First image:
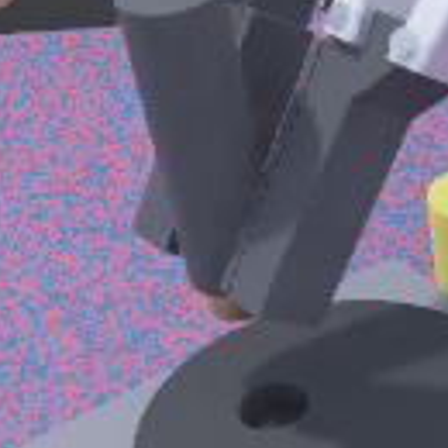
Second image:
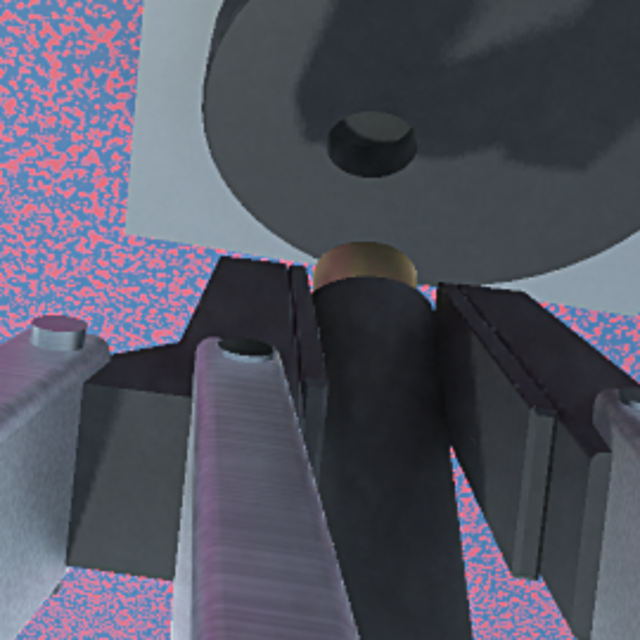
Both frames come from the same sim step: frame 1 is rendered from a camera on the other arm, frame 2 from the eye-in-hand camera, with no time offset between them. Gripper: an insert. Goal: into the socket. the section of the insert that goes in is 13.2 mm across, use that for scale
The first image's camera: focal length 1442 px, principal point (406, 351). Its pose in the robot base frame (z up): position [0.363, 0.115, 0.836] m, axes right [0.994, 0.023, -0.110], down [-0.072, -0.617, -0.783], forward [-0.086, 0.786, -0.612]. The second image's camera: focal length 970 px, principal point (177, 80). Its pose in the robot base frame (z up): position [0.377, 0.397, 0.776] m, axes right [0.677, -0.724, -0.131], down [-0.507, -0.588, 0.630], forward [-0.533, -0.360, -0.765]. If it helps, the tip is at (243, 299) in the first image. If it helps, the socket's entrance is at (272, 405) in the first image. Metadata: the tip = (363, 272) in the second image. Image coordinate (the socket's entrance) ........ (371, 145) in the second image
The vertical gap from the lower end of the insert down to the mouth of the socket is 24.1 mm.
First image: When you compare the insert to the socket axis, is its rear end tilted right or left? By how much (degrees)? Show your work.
Tip at (243, 299)
50 mm back along its center line: (182, 46)
If it were straight, that would be at (185, 38)
The difference has a component of 4.4 px left
At about 6.53 px/mm, that's 4.4 / 6.53 = 0.7 mm
Its rear end leans asin(0.7 / 50) = 1° that way, so its tip points right
Answer: 1° left
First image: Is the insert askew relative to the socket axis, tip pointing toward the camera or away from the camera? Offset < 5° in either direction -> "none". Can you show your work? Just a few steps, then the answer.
If it were straight, the insert would be seen about 55° from end-on
It's seen about 53° from end-on
Its rear end leans 55 - 53 = 2° toward the camera, so its tip points away from the camera
Answer: none
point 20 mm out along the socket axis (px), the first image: (253, 319)
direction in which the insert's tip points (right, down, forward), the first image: [0.11, 0.75, 0.65]
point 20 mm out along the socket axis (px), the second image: (374, 247)
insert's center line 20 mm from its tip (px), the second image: (371, 411)
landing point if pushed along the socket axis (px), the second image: (361, 146)
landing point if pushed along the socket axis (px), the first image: (266, 403)
